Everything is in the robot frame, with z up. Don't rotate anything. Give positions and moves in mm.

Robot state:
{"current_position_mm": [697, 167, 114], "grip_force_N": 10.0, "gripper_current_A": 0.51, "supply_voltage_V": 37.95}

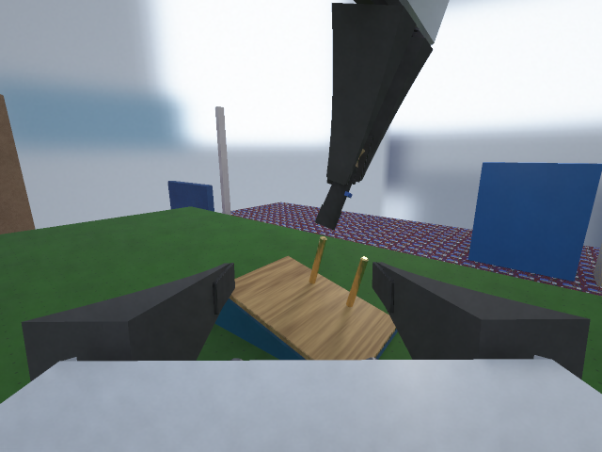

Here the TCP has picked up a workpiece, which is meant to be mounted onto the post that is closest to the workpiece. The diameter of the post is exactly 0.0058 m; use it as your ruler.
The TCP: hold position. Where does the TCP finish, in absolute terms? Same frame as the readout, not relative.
[697, 167, 114]
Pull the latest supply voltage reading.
37.95 V
